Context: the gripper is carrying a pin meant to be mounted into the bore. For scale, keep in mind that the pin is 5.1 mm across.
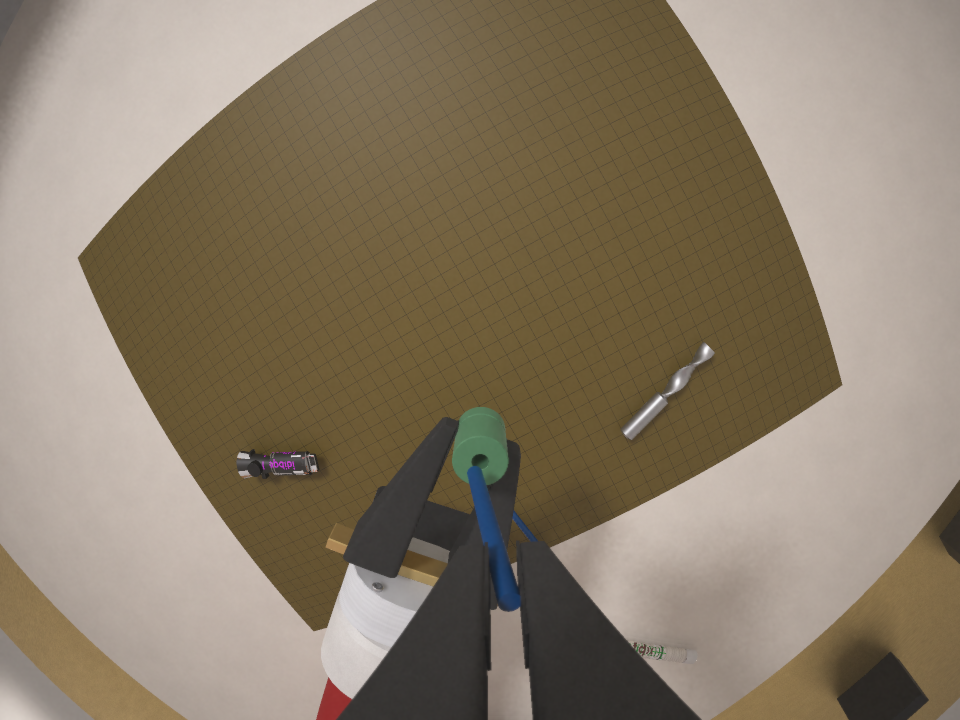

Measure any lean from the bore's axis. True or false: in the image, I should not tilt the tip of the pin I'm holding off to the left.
True
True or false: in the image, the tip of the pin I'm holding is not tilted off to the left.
False
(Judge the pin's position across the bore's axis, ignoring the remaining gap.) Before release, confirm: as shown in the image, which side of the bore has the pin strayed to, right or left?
Left
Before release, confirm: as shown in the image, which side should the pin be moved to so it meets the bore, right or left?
Right
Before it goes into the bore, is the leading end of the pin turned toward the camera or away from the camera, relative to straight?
away
